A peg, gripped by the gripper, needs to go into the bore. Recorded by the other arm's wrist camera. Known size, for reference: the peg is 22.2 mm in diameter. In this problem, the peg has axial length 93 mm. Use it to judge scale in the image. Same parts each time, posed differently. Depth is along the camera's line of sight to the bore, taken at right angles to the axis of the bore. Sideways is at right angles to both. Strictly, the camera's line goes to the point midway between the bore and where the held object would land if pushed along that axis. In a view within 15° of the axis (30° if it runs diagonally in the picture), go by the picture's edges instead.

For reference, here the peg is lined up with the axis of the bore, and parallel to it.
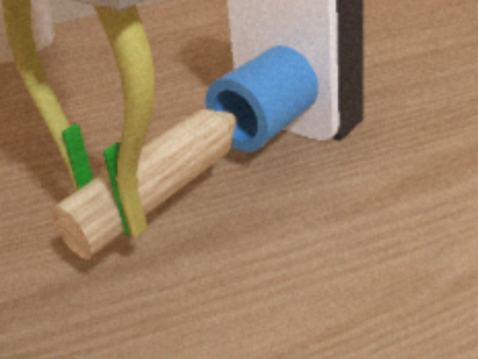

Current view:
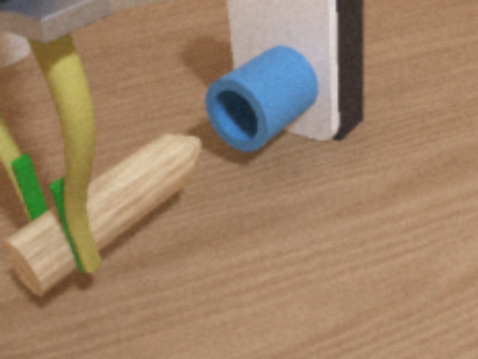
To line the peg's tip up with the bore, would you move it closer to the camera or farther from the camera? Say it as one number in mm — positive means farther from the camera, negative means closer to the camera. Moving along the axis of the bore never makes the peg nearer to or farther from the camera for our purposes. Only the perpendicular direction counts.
0.0
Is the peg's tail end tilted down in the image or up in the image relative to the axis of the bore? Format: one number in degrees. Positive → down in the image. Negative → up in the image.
0.0
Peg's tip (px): (196, 143)
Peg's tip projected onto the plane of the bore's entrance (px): (235, 116)

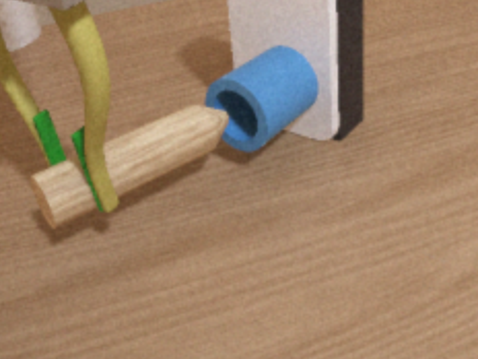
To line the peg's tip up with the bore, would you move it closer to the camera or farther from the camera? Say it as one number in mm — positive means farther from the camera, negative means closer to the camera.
-5.7
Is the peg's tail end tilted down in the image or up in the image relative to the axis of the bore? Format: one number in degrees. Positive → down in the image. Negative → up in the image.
-8.4
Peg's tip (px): (224, 117)
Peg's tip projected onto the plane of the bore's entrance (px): (226, 116)

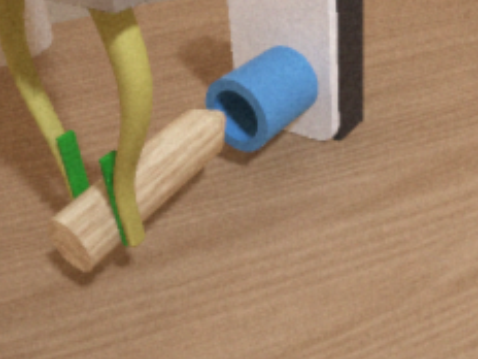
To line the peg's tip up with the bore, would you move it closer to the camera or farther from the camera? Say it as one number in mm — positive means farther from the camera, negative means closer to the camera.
2.3
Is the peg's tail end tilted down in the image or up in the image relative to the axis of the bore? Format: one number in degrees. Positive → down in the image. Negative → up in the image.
4.1
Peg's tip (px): (220, 117)
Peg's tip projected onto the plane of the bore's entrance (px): (233, 107)

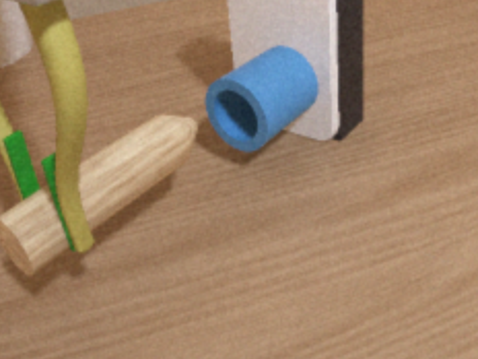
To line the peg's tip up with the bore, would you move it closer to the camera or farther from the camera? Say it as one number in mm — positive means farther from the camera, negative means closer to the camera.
4.2
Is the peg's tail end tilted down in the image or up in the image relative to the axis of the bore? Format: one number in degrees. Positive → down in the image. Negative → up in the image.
0.0
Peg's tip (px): (192, 124)
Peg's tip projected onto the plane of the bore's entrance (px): (231, 98)

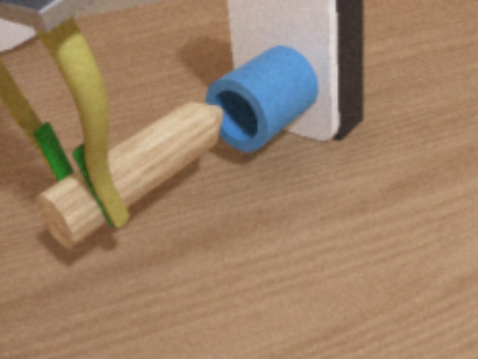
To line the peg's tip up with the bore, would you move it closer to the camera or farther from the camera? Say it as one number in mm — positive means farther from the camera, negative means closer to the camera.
-2.0
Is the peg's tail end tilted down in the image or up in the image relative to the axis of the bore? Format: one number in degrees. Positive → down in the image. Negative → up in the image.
-0.6
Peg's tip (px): (218, 112)
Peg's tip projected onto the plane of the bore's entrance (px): (225, 107)

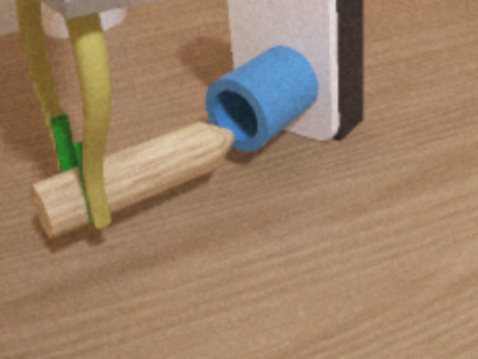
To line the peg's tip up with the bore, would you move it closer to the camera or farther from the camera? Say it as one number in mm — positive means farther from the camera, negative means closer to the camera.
-5.7
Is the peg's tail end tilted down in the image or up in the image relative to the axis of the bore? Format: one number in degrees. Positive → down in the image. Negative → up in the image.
-12.1
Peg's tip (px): (230, 136)
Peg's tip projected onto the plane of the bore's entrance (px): (236, 131)

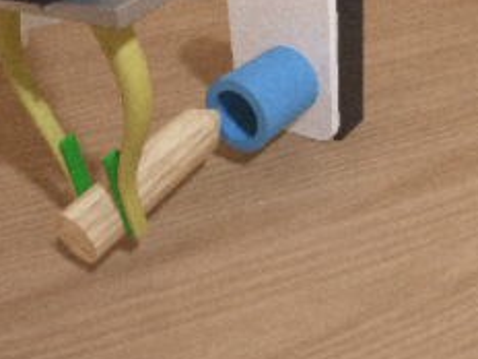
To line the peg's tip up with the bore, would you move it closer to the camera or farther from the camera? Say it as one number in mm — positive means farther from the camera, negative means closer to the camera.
-10.7
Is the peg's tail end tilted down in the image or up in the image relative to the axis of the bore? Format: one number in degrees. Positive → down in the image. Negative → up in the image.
5.1
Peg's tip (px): (215, 115)
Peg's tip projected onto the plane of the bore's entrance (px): (216, 114)
